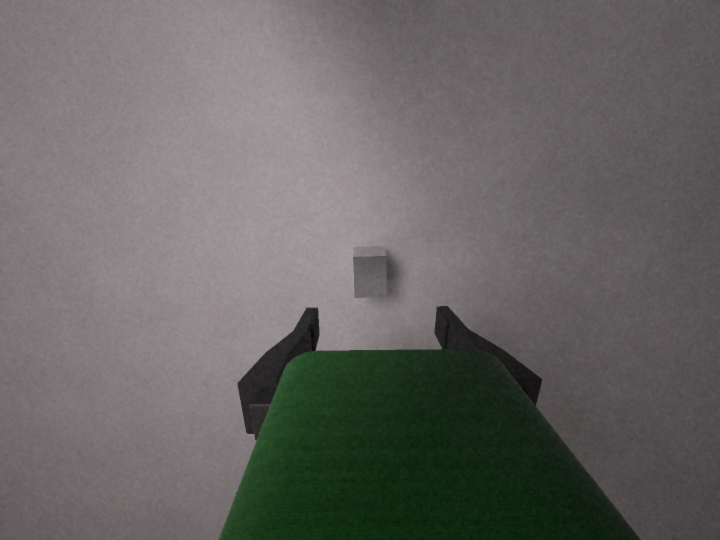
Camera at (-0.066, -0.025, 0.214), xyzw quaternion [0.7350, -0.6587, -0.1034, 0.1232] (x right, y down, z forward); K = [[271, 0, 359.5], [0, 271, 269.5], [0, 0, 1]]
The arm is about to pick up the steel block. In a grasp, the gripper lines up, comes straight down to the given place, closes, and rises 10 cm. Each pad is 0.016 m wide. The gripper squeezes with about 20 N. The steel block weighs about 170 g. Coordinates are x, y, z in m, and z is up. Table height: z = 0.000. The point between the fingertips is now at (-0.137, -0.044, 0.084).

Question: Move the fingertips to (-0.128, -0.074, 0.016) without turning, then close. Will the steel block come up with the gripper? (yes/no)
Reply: no

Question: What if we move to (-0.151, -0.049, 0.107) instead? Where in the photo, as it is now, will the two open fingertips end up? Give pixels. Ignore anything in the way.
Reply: (321, 372) and (453, 370)

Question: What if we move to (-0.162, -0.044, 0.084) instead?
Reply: (316, 360) and (426, 358)
